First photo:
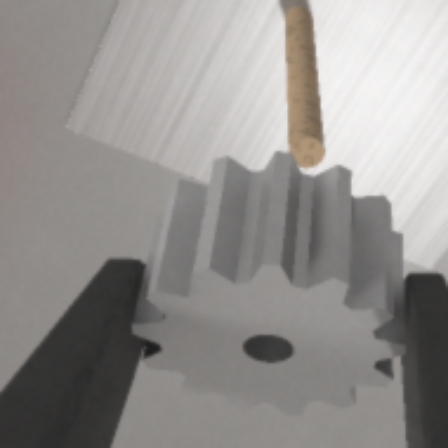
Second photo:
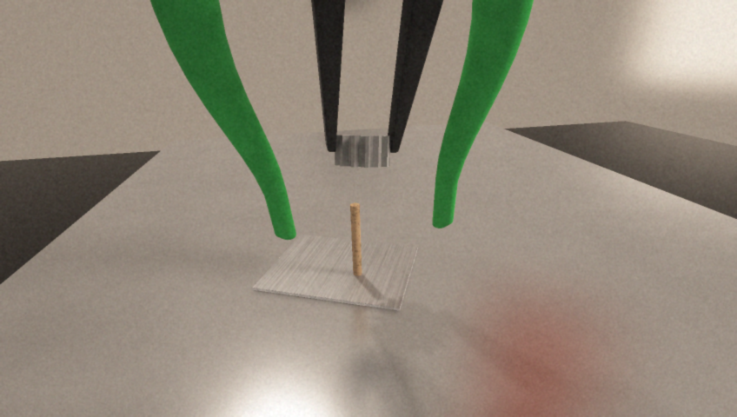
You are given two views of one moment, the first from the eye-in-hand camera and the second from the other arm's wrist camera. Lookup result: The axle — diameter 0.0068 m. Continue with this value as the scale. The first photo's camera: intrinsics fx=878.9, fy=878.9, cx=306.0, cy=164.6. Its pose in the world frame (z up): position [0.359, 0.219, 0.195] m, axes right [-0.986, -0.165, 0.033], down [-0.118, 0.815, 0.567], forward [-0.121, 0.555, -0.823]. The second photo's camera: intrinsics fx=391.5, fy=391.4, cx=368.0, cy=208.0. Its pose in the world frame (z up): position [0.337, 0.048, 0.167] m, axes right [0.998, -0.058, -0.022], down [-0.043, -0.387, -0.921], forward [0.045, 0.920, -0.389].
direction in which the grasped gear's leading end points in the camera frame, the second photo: [-0.02, 0.98, 0.19]
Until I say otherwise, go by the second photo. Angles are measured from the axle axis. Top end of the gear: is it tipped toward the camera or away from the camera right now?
away
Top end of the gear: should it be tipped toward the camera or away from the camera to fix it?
toward
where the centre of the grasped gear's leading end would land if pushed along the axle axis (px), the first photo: (278, 131)
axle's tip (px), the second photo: (354, 204)
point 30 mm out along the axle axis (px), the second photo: (353, 164)
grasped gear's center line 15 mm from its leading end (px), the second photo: (362, 142)
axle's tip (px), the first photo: (306, 153)
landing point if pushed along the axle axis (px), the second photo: (363, 206)
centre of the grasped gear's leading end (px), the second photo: (362, 165)
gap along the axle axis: 30.4 mm
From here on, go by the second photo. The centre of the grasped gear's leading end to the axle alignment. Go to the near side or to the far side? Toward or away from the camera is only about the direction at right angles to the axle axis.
far side
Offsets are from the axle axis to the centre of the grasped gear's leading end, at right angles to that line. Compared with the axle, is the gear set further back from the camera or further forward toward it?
Further forward
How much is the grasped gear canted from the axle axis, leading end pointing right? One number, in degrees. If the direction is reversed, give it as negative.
-2.9
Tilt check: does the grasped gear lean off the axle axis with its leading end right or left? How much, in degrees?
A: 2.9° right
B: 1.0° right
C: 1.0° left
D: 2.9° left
D
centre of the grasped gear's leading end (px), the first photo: (279, 238)
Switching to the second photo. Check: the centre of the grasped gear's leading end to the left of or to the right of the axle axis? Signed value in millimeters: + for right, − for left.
6.0
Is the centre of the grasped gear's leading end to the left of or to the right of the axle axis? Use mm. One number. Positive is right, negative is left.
6.0
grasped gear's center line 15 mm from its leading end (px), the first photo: (271, 320)
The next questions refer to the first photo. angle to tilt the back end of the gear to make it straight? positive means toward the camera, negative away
+11.0°
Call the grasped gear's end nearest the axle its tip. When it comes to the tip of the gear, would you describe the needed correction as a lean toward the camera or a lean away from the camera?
Away
